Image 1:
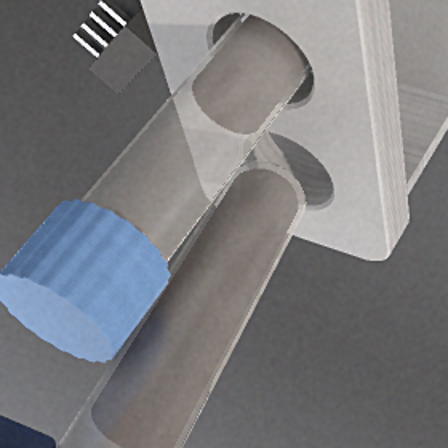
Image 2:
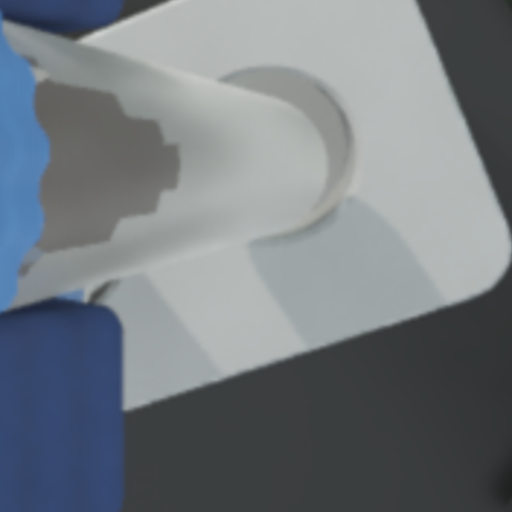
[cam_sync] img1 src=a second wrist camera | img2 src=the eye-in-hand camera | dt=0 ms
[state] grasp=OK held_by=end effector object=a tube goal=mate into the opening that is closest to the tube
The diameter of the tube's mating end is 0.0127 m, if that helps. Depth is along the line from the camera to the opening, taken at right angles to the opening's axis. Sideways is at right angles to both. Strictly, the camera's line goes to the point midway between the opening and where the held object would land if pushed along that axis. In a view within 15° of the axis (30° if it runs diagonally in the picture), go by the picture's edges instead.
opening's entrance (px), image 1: [285, 172]
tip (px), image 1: [269, 190]
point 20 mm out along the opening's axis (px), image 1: [219, 265]
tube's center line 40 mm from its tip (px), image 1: [157, 384]
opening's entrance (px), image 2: [266, 156]
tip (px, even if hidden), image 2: [255, 165]
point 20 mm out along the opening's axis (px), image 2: [284, 183]
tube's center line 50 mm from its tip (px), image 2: [64, 165]
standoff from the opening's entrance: 5.3 mm
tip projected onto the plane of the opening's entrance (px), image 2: [252, 159]
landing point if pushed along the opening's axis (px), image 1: [285, 167]
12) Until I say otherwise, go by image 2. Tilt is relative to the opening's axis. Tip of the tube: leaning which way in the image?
Right
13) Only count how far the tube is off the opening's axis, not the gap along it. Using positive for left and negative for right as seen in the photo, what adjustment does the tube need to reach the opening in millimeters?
-1.3 mm
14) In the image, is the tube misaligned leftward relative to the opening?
Yes
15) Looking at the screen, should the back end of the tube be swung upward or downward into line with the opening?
downward
